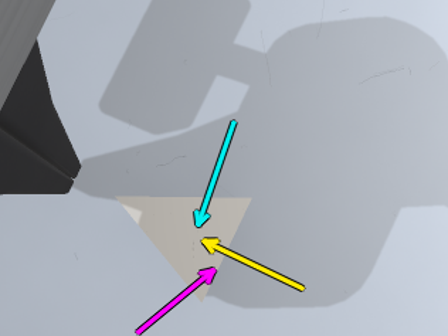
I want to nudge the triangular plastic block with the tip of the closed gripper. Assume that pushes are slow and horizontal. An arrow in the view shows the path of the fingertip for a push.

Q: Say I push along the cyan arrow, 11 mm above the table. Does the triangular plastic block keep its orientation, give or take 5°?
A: No.
